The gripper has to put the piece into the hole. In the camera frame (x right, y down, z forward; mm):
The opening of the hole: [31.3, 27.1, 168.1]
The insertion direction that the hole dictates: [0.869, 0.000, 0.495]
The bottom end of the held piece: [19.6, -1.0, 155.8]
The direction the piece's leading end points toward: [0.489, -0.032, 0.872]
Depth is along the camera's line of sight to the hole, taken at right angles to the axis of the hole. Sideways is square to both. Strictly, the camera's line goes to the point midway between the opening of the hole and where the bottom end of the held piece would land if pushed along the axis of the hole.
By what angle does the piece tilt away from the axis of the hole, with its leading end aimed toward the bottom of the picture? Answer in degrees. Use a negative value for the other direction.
-4.8
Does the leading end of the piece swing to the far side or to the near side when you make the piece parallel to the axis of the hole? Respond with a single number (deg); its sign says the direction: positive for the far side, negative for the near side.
-30.7
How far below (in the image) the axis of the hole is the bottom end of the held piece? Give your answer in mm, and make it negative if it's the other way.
-27
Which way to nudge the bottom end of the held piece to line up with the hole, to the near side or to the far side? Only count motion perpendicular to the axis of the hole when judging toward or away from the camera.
Far side
